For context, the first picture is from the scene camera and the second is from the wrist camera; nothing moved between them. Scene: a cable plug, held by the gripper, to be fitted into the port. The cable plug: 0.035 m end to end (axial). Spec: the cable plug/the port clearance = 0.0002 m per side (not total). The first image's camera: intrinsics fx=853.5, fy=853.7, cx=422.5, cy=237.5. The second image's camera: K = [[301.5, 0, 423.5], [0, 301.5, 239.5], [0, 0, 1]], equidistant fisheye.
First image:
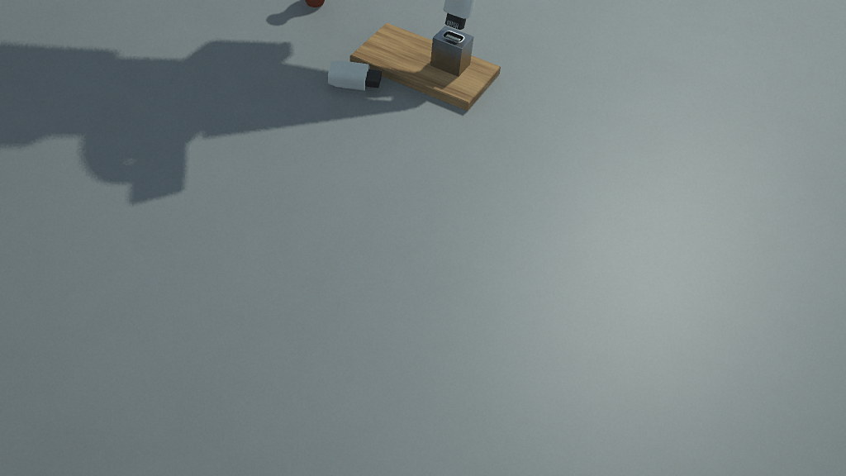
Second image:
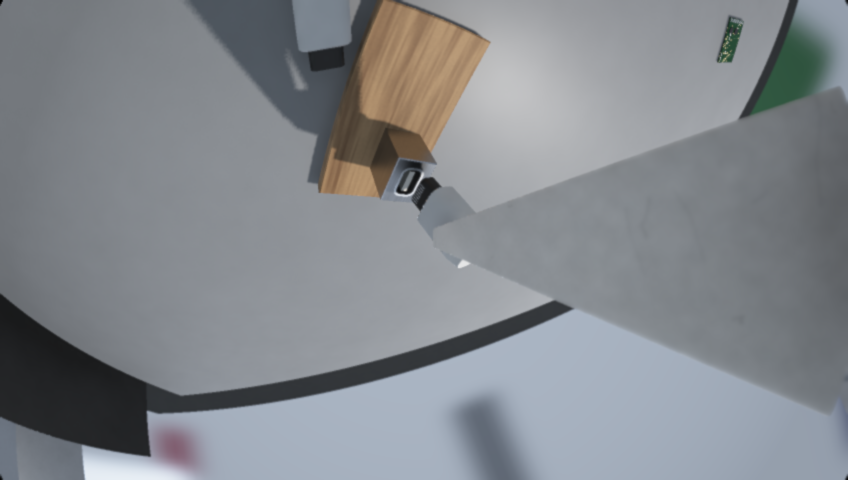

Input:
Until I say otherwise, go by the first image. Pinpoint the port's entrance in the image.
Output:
(453, 36)

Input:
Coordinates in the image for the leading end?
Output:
(454, 26)

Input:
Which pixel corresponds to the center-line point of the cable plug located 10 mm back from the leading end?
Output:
(457, 12)

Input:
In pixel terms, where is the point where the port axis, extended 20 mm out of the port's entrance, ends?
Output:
(456, 11)

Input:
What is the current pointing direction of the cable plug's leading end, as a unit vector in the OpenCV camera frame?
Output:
[-0.20, 0.82, 0.53]

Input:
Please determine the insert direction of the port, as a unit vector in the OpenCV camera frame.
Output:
[-0.07, 0.67, 0.74]

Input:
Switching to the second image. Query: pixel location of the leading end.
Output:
(422, 189)

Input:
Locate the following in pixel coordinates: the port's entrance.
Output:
(408, 182)

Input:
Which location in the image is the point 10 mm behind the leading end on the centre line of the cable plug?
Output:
(436, 205)

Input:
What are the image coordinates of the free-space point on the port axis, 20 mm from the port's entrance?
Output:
(423, 216)

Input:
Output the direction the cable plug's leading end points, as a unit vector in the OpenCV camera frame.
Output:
[-0.55, -0.73, 0.40]

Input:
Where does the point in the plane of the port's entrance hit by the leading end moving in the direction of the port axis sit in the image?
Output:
(418, 180)

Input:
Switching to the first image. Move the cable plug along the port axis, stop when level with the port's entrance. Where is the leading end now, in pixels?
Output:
(453, 33)

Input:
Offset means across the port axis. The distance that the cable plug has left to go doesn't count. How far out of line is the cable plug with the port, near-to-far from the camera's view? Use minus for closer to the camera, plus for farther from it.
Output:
+4 mm

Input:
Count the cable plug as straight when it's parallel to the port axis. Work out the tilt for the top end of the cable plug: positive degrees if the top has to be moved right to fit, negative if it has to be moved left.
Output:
-6°

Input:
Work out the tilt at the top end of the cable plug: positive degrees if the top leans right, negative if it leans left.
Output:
+6°

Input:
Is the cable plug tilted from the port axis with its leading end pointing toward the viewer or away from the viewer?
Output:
Toward

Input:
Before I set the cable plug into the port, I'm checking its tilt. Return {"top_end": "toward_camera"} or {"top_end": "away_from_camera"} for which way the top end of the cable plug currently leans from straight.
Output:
{"top_end": "away_from_camera"}

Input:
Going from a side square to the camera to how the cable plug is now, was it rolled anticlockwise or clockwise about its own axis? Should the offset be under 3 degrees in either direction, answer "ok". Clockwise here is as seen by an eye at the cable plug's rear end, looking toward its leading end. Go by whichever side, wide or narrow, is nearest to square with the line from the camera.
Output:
Clockwise

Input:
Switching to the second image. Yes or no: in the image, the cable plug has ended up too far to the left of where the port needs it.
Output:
No

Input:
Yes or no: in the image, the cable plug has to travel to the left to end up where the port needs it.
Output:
Yes
